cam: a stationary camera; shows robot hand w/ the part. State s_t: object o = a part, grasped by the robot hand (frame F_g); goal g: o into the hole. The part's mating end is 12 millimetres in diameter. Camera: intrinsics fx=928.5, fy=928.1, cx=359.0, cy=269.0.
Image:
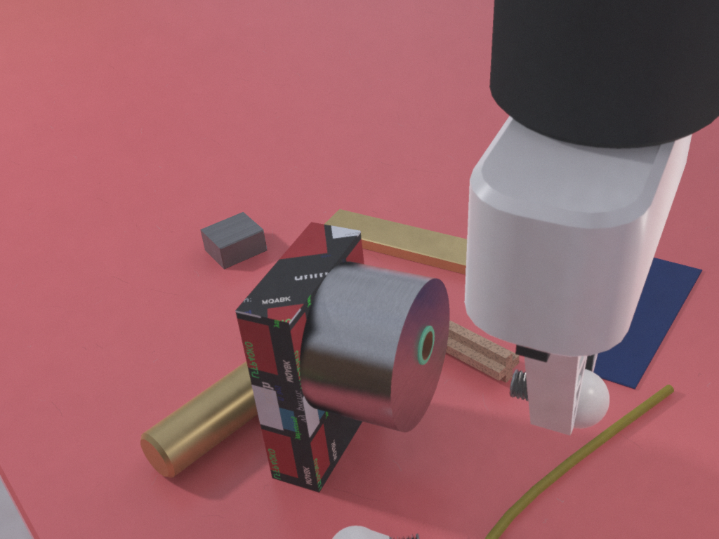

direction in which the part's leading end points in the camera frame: [-0.92, -0.19, 0.34]

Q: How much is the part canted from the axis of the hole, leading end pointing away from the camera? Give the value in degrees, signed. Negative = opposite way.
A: -2.7

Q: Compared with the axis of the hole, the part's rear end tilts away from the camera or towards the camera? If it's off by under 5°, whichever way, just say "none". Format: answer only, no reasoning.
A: none
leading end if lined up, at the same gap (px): [517, 365]
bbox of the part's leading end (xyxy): [509, 368, 517, 396]
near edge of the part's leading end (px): [510, 382]
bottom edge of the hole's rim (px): [424, 360]

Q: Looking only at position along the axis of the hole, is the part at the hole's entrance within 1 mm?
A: no
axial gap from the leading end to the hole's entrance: 38.6 mm
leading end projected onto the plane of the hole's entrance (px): [423, 362]
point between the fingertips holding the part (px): [562, 399]
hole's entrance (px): [427, 345]
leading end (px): [513, 382]
